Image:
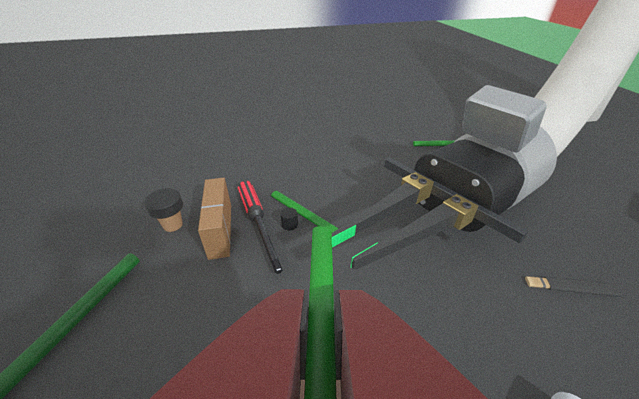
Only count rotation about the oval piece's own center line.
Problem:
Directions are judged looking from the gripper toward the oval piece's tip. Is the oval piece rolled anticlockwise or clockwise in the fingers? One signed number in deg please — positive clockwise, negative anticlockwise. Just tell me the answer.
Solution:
17
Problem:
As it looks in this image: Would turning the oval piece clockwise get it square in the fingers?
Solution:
no
